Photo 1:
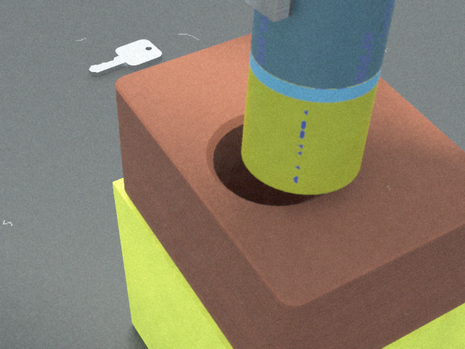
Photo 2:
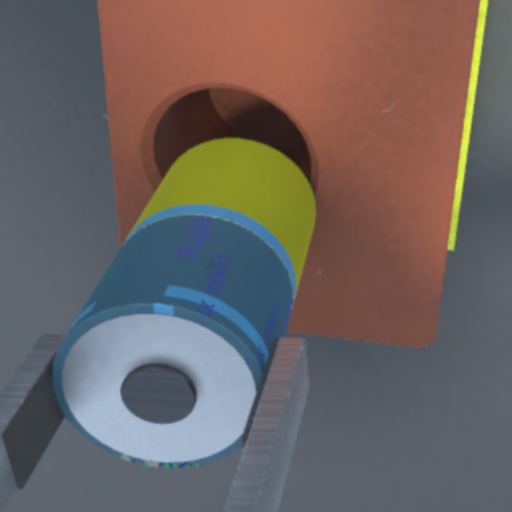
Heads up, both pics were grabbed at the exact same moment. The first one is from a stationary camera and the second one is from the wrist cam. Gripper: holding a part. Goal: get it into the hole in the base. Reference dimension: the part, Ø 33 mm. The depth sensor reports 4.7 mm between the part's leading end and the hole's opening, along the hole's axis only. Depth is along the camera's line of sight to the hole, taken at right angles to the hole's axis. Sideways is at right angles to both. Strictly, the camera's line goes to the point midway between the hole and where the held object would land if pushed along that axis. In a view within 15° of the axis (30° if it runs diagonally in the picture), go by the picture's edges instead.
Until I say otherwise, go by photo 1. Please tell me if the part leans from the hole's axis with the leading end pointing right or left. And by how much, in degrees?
Left, 1°
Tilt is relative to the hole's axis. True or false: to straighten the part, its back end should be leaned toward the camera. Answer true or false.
true
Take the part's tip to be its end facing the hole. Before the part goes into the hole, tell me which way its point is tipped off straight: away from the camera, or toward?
Toward
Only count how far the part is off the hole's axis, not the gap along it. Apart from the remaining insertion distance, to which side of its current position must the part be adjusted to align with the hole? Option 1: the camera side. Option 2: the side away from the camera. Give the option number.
2
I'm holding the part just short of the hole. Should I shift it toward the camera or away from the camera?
I should shift it away from the camera.
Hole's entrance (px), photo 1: (274, 155)
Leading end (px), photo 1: (300, 155)
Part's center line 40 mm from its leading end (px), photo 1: (320, 28)
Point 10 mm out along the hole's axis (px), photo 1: (277, 129)
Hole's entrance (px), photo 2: (230, 164)
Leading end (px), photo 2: (239, 206)
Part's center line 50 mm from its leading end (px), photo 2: (178, 348)
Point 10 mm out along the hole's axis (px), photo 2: (216, 187)
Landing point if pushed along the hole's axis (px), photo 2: (245, 195)
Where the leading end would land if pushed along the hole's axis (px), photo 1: (299, 167)
